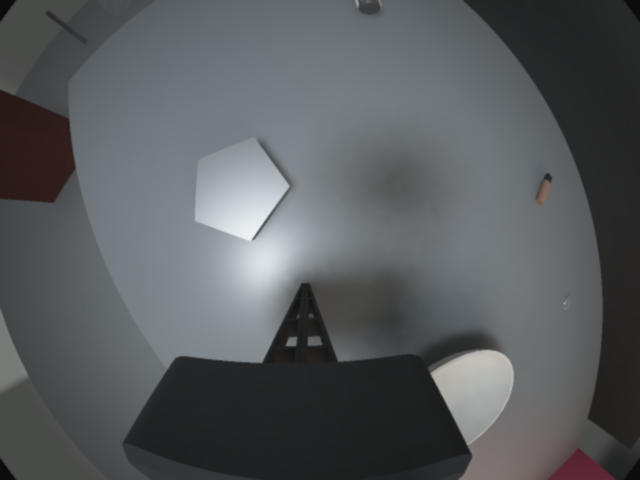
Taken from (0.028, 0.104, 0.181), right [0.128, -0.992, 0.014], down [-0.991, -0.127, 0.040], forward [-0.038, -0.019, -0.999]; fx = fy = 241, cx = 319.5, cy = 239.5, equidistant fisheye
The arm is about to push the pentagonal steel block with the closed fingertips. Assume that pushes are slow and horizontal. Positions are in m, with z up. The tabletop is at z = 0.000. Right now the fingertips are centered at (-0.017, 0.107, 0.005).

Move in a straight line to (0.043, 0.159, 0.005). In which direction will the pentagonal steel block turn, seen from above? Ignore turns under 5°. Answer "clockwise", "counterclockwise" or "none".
none
